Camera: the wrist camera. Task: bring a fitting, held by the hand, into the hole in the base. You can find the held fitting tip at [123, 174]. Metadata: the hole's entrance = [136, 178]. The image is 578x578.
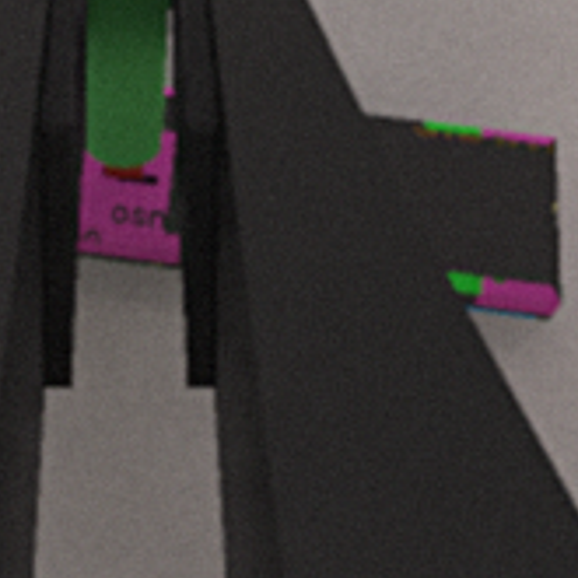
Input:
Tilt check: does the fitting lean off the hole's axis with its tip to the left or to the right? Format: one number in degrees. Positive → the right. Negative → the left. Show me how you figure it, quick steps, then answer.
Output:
Tip at [123, 174]
30 mm back along its center line: [128, 21]
If it were straight, that would be at [122, 50]
The difference has a component of 6.0 px to the right
At about 12.72 px/mm, that's 6.0 / 12.72 = 0.5 mm
Its tail end leans asin(0.5 / 30) = 1° that way, so its tip points to the left
So: -1
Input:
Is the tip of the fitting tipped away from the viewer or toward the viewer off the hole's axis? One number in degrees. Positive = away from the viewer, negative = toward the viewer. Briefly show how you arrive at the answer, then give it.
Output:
If it were straight, the fitting would be seen about 17° from end-on
It's seen about 22° from end-on
Its tail end leans 22 - 17 = 5° away from the viewer, so its tip points toward the viewer
So: -5
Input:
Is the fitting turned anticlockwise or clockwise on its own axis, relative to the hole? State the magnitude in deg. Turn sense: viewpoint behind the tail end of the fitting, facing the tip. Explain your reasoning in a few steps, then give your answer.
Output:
Across its tip, its midline runs from [102, 173] to [143, 174]
Matched to the hole, that would run from [102, 171] to [143, 176]
So it's rolled about 7° anticlockwise
So: Anticlockwise, 7 degrees
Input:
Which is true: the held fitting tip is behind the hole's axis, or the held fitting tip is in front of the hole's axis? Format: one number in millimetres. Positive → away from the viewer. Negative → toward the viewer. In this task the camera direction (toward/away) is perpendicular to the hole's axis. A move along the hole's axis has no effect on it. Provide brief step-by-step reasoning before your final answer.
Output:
Tip at [123, 174], hole at [136, 178]
Gap along the axis ≈ 0.8 mm
Pushed straight in, it lands at [123, 176]
Its miss has a component of 1.3 px away from the viewer
Scale that way ≈ 11.21 px/mm
Offset = 1.3 / 11.21 = 0.1 mm
So: 0.1
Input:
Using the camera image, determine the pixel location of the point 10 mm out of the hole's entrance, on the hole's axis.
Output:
[137, 141]
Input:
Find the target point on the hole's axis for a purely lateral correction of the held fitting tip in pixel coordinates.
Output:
[136, 175]
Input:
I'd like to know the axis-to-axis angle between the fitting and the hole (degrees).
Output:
5 degrees
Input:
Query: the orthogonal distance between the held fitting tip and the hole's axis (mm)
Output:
1.3 mm
